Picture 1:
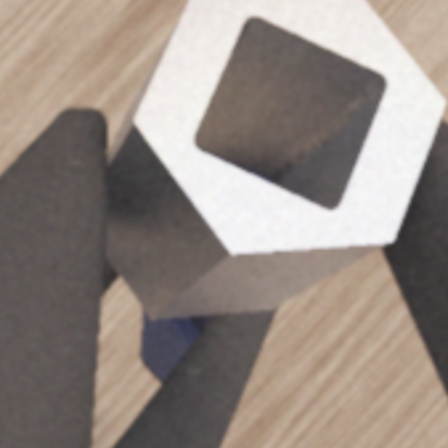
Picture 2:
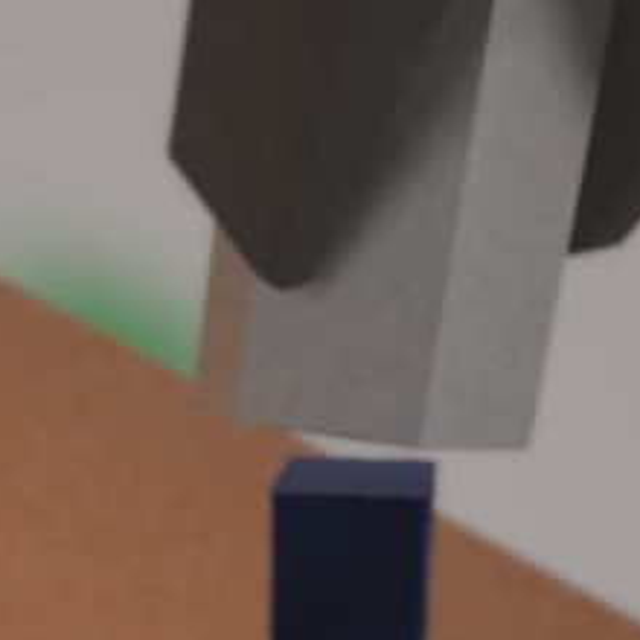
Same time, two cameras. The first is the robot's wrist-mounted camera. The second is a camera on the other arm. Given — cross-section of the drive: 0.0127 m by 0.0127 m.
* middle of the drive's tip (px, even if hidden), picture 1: [248, 169]
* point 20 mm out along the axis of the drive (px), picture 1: [265, 115]
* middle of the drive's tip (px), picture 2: [356, 475]
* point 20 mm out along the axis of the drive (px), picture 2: [363, 223]

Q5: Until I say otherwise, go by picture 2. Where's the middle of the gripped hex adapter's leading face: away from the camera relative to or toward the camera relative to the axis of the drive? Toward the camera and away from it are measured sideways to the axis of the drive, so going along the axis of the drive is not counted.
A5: toward

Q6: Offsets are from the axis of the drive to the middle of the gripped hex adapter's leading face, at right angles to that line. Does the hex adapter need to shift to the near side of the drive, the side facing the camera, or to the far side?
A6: far
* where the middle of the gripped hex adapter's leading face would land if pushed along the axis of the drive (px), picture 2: [352, 502]
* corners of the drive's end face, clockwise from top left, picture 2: [289, 455], [437, 459], [431, 497], [268, 492]

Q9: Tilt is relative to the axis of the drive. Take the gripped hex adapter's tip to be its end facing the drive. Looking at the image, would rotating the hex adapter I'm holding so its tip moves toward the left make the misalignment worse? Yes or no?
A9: Yes

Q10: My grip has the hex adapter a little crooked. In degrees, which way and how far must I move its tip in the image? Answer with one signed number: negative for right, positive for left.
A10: -7°
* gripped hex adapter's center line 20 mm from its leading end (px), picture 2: [397, 147]
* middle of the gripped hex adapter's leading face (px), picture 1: [197, 210]
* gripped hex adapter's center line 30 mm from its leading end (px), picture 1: [274, 129]

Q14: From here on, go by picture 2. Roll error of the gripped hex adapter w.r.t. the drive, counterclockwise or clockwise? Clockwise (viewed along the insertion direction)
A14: counterclockwise

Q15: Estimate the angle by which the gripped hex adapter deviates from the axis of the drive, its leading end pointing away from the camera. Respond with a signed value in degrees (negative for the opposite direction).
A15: -7

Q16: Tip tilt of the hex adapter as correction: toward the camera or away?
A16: As correction, the tip should be tilted 7° away from the camera.
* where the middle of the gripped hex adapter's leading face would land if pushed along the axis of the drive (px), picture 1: [195, 222]
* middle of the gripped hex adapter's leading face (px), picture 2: [354, 425]
